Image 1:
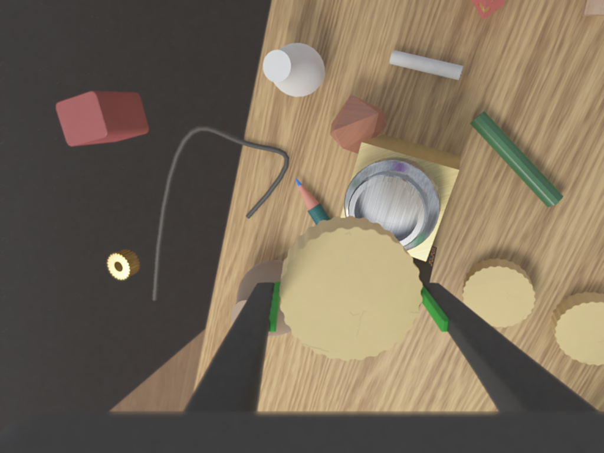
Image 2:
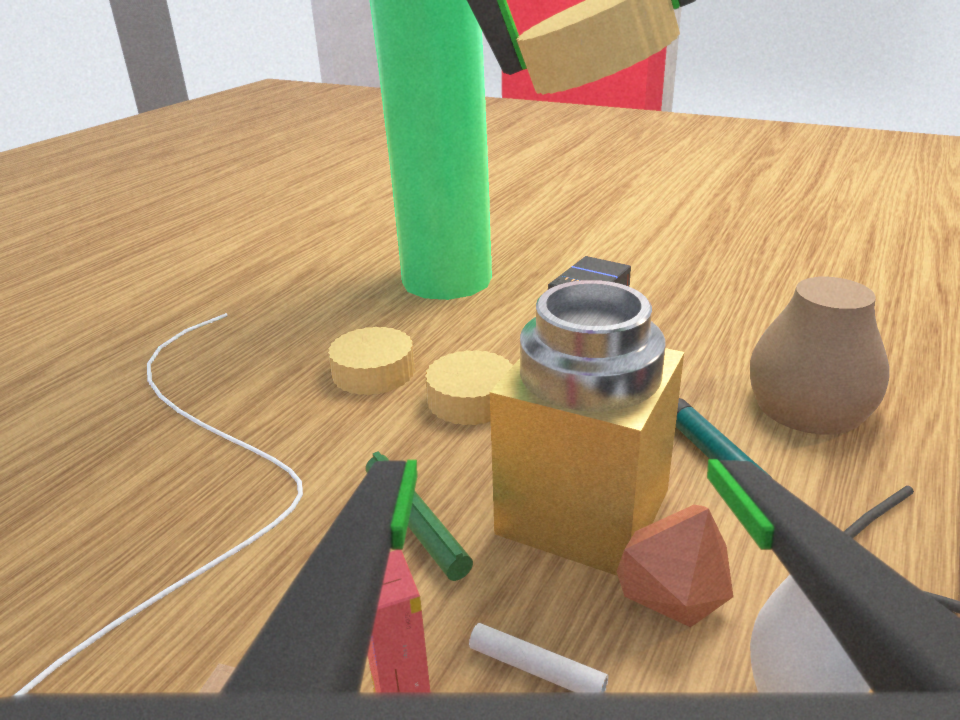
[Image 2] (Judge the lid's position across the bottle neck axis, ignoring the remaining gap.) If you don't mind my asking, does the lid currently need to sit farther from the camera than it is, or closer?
closer
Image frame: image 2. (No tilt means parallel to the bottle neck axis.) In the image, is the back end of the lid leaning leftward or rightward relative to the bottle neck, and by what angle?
Leftward, 20.9°
